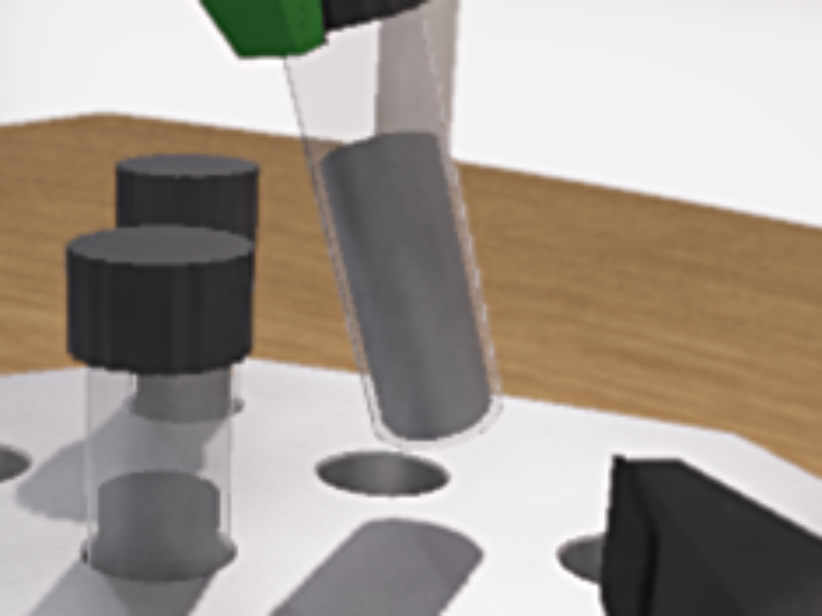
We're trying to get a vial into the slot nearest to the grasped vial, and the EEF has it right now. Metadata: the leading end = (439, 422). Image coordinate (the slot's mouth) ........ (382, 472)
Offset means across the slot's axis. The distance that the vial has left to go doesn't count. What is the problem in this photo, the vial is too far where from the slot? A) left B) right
B
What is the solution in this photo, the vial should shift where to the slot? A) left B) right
A
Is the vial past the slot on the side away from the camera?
No
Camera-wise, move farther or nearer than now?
Farther
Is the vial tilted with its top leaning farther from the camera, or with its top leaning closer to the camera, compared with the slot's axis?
Closer
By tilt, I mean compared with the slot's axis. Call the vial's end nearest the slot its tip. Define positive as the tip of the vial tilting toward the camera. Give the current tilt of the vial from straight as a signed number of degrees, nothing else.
-8
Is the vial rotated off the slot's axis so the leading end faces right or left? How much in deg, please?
Right, 15°
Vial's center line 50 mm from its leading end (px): (355, 52)
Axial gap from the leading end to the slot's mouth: 11.5 mm
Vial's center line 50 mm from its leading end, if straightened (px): (465, 36)
